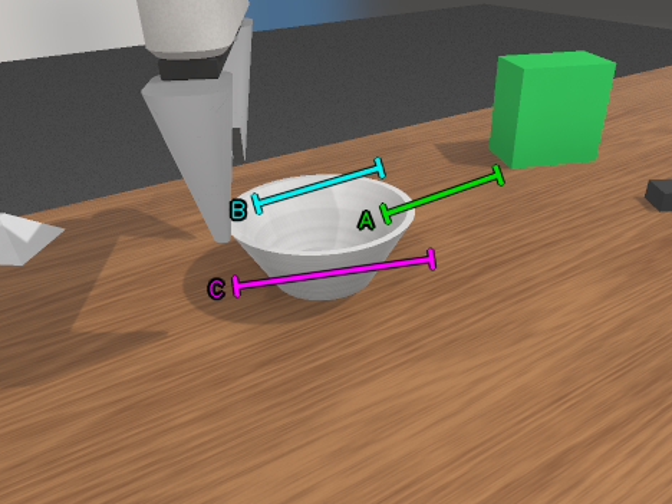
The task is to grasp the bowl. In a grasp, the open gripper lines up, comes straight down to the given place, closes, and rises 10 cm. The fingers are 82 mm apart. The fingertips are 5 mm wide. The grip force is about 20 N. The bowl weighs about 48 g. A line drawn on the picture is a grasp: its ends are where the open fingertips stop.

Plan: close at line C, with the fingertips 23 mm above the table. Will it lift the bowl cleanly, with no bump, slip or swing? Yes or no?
No
